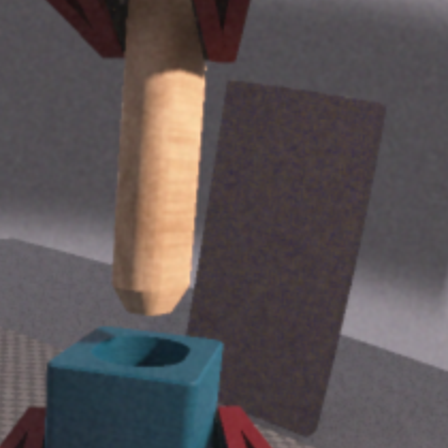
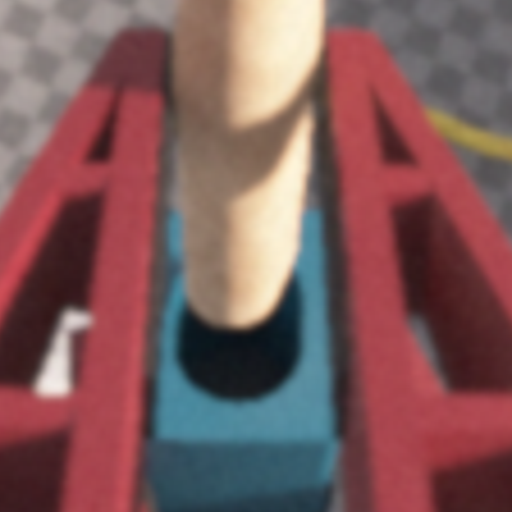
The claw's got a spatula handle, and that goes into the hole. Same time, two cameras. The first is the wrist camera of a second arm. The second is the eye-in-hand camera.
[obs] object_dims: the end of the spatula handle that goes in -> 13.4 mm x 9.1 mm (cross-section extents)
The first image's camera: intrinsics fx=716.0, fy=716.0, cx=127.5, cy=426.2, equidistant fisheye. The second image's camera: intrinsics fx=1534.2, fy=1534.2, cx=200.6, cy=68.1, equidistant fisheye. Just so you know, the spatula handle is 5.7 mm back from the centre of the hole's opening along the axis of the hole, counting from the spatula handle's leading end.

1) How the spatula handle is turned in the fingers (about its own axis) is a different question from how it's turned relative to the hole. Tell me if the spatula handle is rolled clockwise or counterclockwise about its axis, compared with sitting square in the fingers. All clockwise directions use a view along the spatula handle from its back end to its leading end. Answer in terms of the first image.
clockwise
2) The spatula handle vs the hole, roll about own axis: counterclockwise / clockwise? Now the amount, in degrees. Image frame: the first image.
23° clockwise
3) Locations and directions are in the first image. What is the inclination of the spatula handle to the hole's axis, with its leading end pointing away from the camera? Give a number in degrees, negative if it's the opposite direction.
0
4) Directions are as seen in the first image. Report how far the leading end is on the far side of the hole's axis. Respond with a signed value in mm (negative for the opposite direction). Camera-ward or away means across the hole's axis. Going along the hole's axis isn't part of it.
2.5
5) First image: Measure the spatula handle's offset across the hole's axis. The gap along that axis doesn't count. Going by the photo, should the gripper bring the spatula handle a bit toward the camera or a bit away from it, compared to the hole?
A bit toward the camera, 2.5 mm.
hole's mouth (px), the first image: (141, 350)
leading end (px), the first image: (149, 310)
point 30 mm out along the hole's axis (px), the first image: (155, 149)
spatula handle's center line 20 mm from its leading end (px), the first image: (158, 178)
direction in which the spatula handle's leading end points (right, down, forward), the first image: [-0.06, 0.93, 0.36]
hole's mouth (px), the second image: (238, 321)
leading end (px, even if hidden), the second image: (239, 278)
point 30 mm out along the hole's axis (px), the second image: (241, 205)
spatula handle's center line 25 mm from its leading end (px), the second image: (242, 174)
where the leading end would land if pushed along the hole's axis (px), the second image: (239, 298)
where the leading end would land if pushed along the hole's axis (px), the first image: (146, 346)
